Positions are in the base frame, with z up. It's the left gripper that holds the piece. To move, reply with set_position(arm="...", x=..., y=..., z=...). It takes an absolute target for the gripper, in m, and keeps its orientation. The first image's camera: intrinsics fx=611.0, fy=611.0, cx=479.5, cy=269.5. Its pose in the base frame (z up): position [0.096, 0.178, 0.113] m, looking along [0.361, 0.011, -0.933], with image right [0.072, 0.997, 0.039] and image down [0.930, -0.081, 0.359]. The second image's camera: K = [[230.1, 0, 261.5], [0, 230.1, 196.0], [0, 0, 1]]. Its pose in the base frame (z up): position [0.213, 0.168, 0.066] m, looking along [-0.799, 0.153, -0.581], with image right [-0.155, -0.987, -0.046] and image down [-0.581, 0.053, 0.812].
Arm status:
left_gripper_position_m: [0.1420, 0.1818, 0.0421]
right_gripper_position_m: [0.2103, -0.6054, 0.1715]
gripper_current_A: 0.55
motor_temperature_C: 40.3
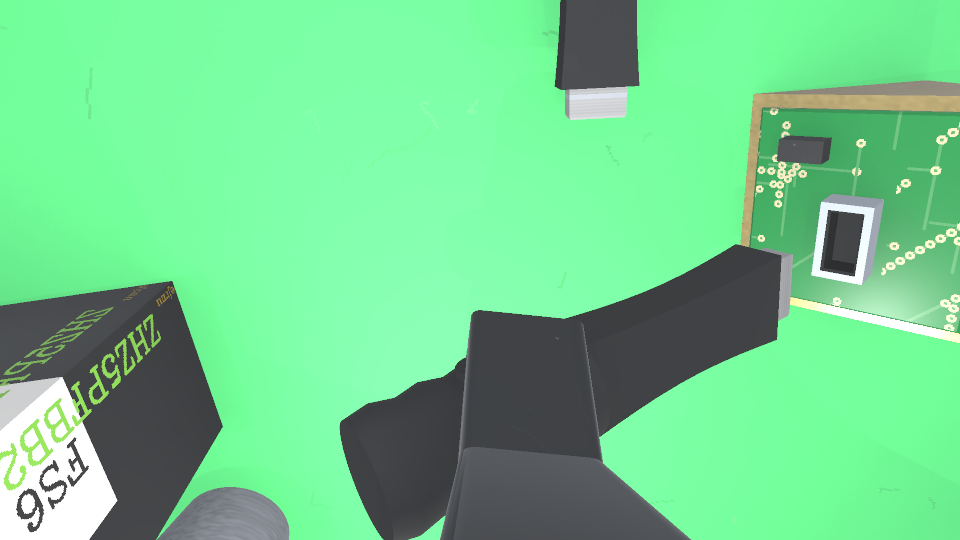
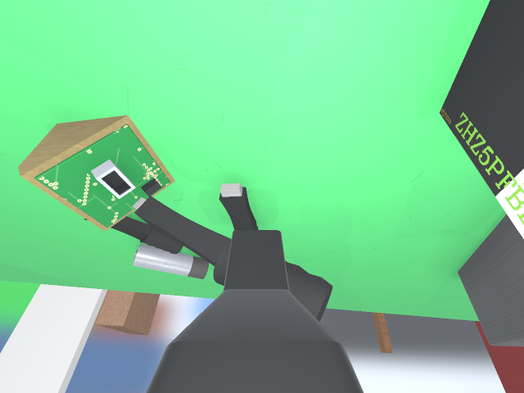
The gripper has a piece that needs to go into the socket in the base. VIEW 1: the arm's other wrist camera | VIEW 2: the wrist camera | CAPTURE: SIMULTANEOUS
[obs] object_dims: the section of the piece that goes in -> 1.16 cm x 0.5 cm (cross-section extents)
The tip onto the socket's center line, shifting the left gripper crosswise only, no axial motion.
set_position(arm="left", x=0.1420, y=0.1839, z=0.0443)
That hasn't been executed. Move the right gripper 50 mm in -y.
set_position(arm="right", x=0.2103, y=-0.6554, z=0.1715)
